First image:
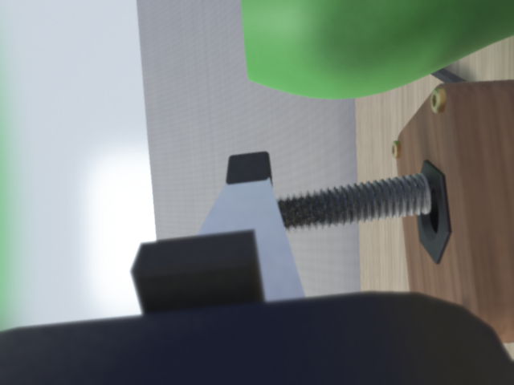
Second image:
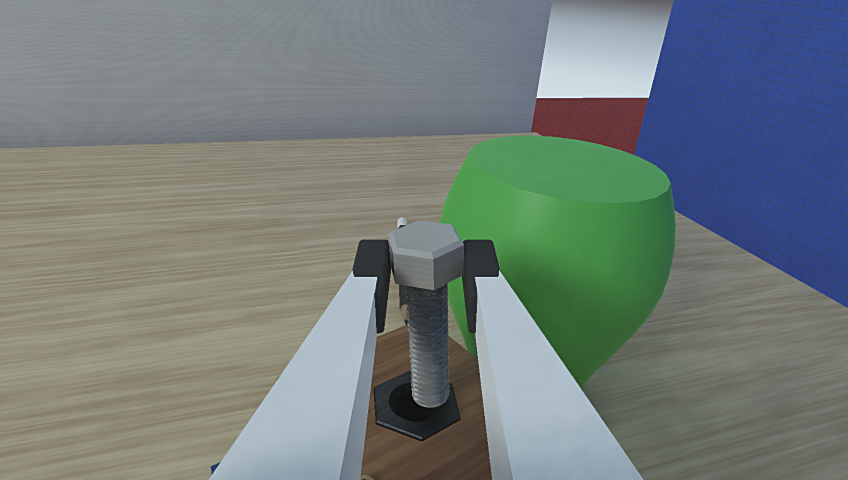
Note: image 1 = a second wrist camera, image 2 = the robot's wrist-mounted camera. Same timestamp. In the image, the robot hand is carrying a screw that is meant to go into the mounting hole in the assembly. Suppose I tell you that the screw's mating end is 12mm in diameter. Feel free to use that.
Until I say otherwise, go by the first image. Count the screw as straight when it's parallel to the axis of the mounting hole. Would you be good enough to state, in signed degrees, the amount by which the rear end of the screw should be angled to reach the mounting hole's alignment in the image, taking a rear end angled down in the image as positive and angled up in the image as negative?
-5.7°
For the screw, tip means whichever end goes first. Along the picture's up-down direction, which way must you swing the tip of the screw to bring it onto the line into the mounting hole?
Downward
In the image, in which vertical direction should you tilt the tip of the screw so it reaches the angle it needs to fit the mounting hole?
Down
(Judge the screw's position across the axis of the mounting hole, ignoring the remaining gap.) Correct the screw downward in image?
Yes
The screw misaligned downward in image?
No
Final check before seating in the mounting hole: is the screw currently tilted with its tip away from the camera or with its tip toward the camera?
It is tilted with its tip 1.9° toward the camera.
